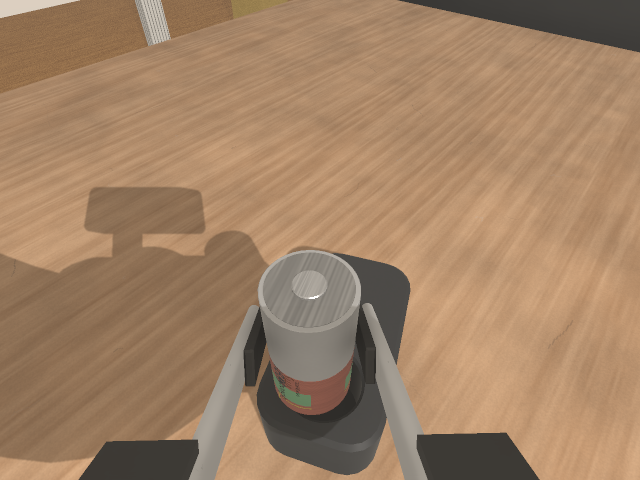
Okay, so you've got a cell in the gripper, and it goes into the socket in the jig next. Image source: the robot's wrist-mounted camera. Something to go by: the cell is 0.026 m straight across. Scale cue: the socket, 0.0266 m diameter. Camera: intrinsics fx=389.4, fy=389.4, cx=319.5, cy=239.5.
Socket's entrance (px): [323, 380]
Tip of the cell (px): [312, 376]
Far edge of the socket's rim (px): [323, 346]
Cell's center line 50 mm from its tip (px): [309, 286]
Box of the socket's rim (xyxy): [285, 346, 361, 419]
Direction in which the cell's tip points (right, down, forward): [0.00, 0.70, 0.71]
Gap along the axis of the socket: 3.1 mm
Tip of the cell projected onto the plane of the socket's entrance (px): [312, 380]
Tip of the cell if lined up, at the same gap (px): [324, 376]
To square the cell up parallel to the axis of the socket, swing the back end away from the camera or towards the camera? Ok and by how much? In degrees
0 degrees
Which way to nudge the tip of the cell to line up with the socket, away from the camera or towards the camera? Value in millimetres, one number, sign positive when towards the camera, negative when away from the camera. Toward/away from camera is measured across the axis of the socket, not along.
0.0
